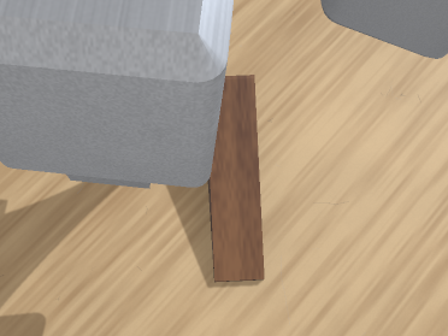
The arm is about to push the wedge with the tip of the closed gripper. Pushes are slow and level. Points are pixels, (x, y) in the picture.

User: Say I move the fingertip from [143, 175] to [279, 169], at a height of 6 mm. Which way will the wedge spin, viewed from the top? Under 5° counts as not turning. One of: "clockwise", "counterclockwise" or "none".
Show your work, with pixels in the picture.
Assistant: In the picture, it goes mostly right.
The center of mass is at [231, 157].
The push's line passes below the center of mass.
Pushing right, below the center of mass, turns it counterclockwise.
Answer: counterclockwise
